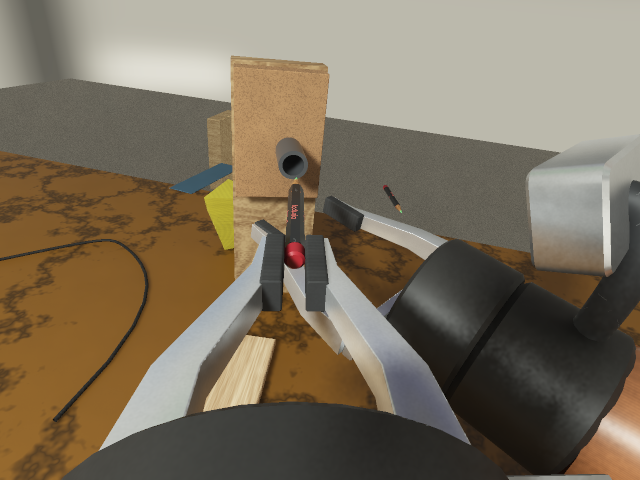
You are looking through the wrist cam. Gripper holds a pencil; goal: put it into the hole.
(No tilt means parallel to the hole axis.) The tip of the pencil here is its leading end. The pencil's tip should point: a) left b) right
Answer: a
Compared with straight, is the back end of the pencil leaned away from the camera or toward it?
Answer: Toward the camera
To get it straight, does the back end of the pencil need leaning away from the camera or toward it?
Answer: Away from the camera
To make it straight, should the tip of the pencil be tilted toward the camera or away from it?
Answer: The tip should be tilted 3.1° toward the camera.
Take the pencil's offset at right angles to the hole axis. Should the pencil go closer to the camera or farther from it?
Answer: Farther
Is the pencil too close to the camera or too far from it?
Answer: Too close
